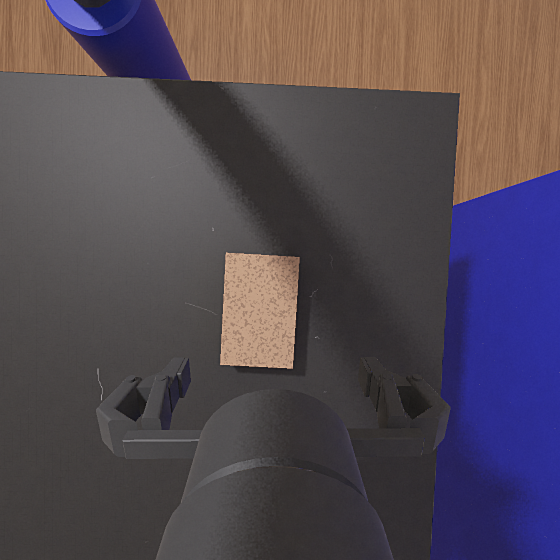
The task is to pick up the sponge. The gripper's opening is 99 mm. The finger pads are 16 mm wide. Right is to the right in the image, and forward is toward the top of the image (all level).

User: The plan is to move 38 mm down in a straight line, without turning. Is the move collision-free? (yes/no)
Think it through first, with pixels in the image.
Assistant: Path of the gripper's tip: (274, 369) to (274, 351)
Height above the table: 131 mm to 93 mm
Nothing is in the way.
Answer: yes
